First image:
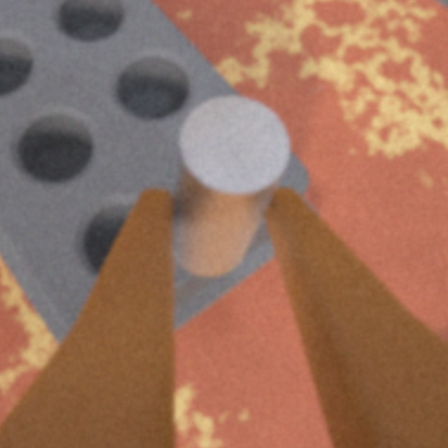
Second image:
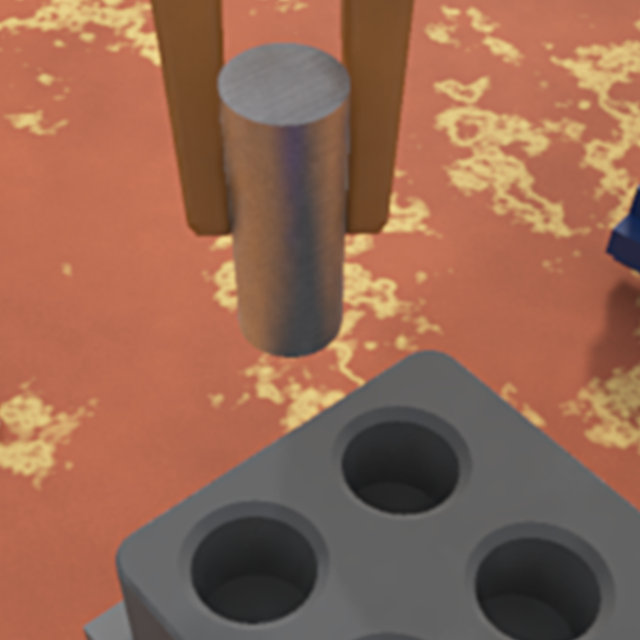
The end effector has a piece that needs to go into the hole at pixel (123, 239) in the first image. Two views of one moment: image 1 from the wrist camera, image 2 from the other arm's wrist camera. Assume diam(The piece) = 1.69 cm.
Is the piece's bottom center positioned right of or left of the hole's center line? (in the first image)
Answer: right

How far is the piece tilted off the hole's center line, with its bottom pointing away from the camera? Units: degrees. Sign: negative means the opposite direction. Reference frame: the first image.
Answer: -2

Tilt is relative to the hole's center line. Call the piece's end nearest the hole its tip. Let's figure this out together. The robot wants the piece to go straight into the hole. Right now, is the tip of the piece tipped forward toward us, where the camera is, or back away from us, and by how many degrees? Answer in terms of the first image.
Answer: Forward toward us, 2 degrees.

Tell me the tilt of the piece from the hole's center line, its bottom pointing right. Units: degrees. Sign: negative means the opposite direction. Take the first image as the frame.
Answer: -2

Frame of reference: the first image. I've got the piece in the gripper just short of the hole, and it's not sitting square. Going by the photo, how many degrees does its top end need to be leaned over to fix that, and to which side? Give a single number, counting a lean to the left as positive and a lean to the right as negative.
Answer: 2°

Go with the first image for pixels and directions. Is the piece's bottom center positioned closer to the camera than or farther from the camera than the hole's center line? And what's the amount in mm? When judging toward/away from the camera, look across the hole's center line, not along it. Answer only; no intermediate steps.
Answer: 8.5 mm closer

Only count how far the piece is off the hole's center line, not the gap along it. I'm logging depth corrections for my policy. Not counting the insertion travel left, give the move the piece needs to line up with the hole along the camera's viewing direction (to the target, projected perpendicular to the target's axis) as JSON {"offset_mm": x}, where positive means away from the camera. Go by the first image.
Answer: {"offset_mm": 8.5}
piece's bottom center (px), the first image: x=208, y=238
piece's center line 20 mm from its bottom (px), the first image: x=218, y=202
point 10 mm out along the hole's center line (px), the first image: x=121, y=226
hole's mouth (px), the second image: x=401, y=460
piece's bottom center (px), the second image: x=290, y=318
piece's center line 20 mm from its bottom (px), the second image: x=288, y=223
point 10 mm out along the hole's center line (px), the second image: x=406, y=424
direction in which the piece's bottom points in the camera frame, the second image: [-0.02, 0.54, 0.84]
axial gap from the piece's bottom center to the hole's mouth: 27.4 mm
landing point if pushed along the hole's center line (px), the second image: x=289, y=426
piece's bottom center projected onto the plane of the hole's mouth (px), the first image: x=200, y=272

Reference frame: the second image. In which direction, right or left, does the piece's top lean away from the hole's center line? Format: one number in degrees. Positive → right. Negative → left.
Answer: -1

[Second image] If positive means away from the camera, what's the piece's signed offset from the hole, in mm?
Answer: +5.8 mm

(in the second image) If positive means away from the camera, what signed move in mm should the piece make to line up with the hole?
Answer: -5.8 mm
